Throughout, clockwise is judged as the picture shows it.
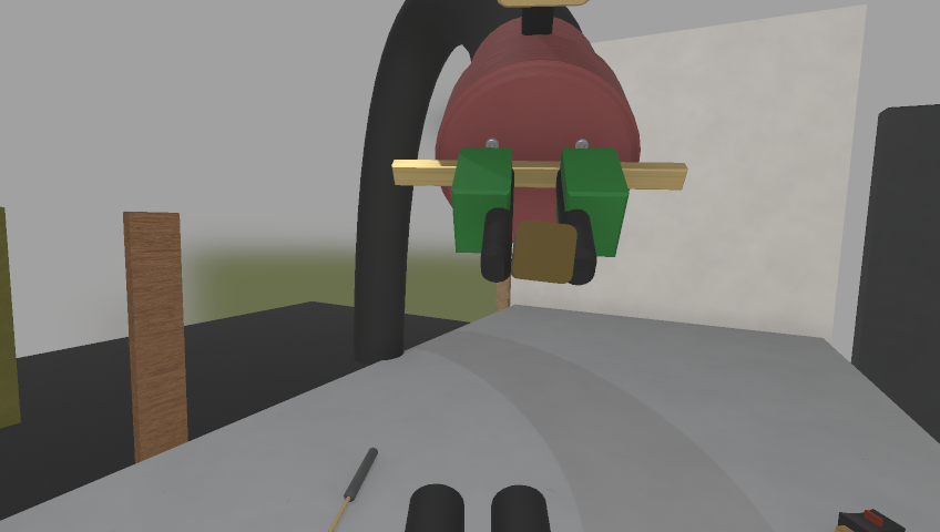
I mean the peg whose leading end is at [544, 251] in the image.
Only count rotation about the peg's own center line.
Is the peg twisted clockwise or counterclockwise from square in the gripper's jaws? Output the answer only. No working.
clockwise
